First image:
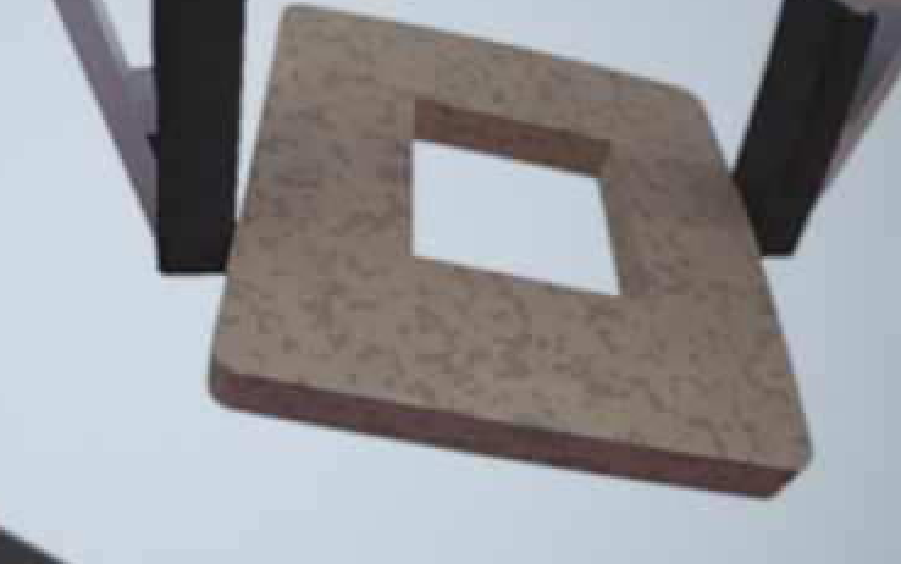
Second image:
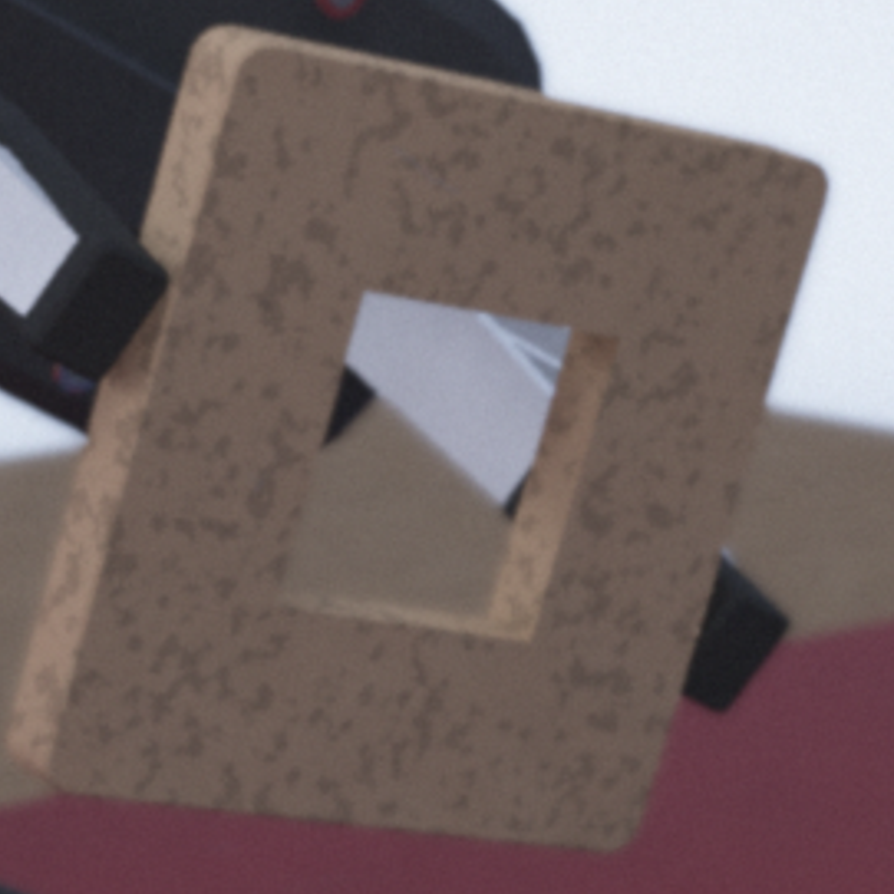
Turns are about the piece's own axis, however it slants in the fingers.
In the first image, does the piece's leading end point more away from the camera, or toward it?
away

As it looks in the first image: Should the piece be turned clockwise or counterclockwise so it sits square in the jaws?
counterclockwise
